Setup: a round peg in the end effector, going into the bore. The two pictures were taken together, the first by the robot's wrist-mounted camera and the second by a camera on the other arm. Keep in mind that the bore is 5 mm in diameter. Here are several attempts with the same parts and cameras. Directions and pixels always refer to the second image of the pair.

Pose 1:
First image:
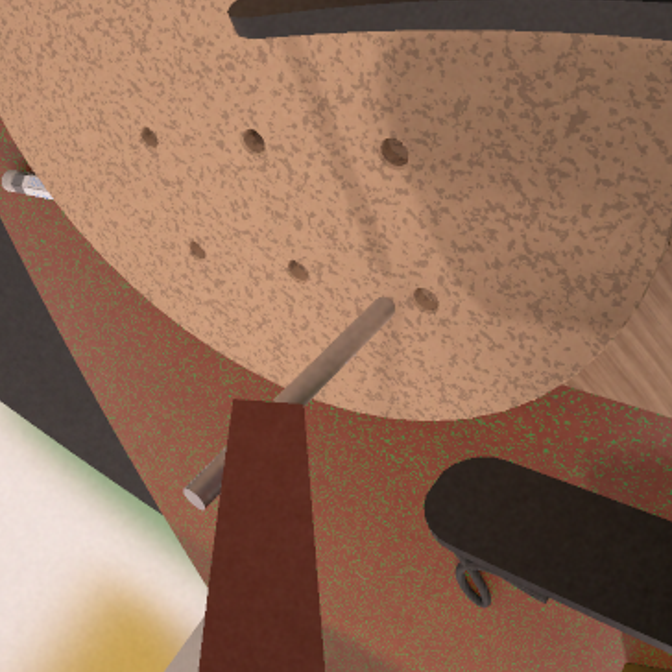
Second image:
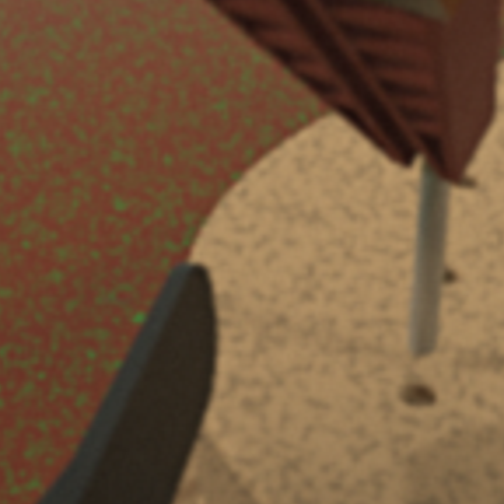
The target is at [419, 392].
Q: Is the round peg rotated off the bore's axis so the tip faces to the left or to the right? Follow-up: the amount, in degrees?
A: left, 4°
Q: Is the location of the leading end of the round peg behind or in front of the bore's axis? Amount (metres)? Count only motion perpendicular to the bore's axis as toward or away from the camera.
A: behind, 0.0064 m
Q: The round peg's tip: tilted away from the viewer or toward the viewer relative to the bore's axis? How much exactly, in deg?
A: toward, 1°
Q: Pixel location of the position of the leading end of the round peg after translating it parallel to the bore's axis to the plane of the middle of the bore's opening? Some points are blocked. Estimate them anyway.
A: [421, 364]

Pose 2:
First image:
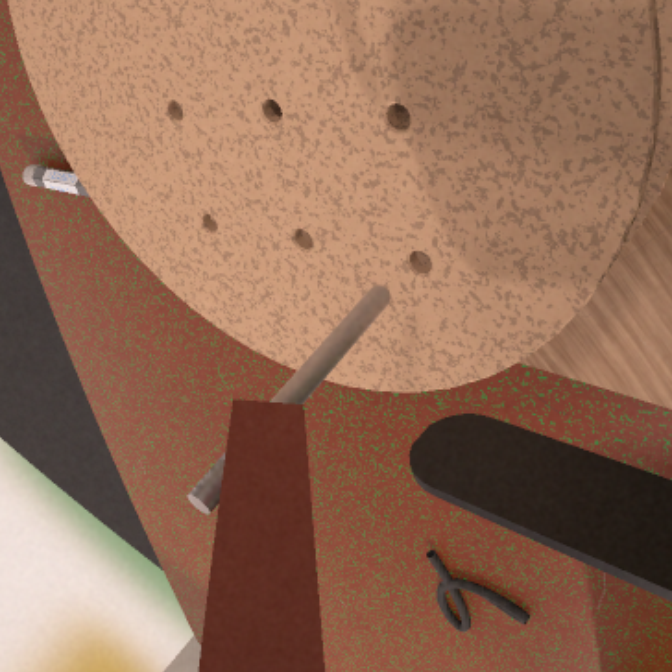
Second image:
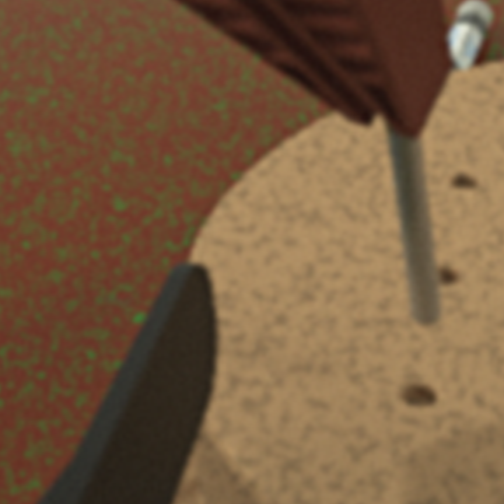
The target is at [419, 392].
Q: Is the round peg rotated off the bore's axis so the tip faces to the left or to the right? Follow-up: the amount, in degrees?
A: right, 6°
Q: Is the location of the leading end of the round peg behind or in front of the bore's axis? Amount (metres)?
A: in front, 0.0005 m
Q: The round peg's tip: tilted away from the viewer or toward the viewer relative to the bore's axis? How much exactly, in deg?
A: 0°
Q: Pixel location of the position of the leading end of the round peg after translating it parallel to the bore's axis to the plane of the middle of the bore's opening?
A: [428, 395]

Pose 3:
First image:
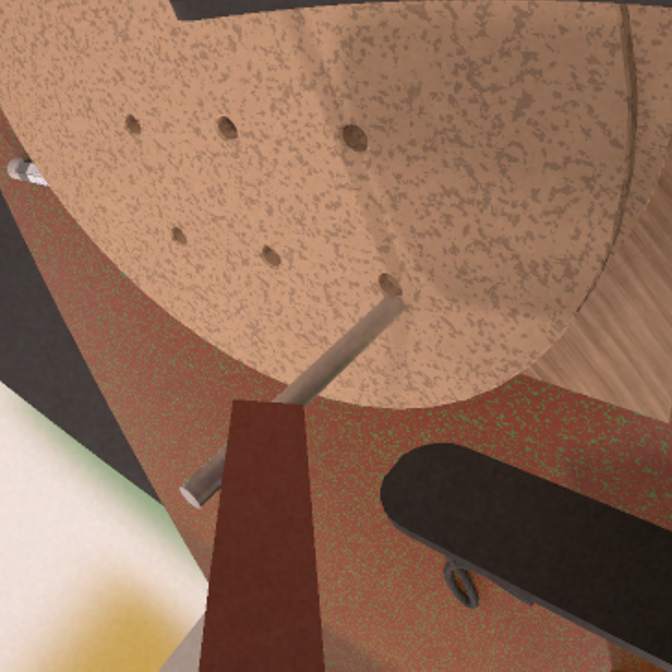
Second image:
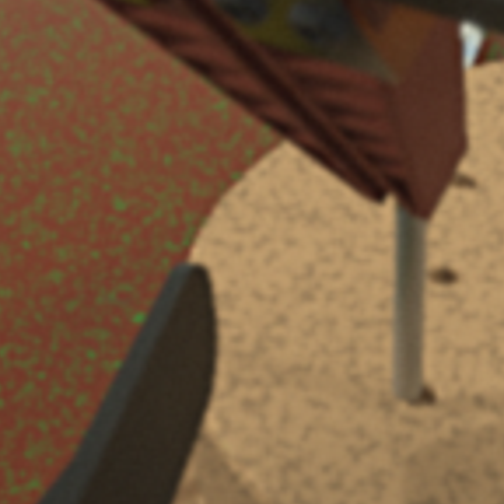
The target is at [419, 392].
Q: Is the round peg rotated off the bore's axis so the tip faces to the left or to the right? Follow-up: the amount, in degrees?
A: left, 2°
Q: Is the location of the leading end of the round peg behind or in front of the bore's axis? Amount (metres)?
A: in front, 0.0028 m
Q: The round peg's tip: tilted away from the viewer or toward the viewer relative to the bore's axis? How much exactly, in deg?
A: toward, 2°
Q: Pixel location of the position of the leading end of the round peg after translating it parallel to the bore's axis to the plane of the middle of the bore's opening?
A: [406, 406]

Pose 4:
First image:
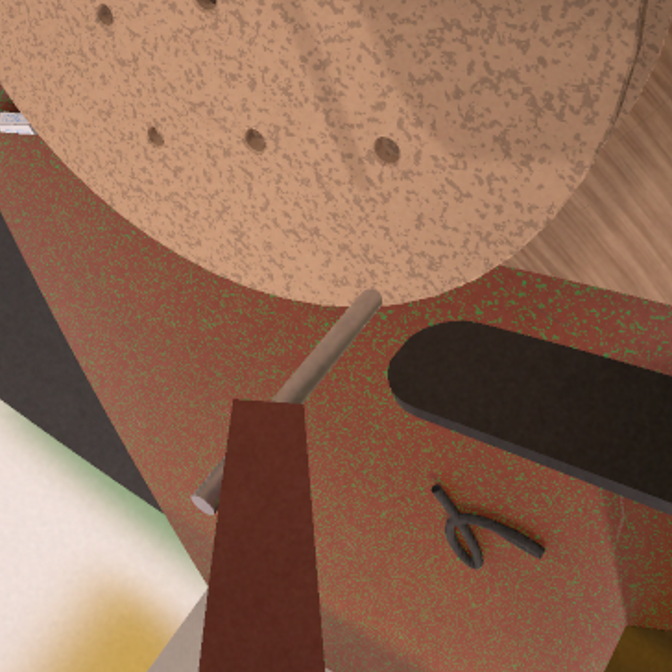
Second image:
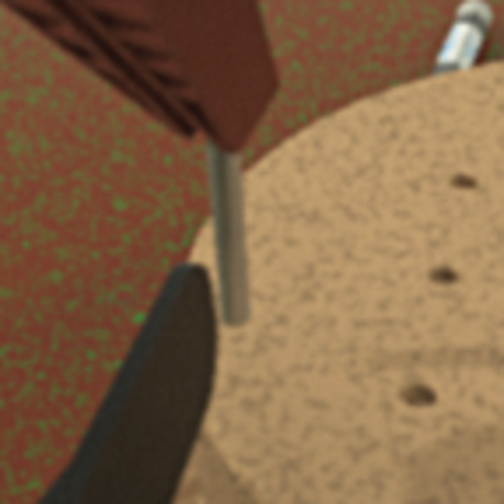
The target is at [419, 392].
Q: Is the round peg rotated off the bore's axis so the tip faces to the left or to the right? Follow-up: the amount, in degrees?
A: left, 1°
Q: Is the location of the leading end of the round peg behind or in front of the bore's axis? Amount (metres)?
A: behind, 0.0093 m
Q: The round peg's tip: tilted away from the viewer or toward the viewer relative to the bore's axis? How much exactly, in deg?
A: away, 4°
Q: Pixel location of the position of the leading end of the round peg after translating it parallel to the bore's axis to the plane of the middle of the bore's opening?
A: [240, 363]
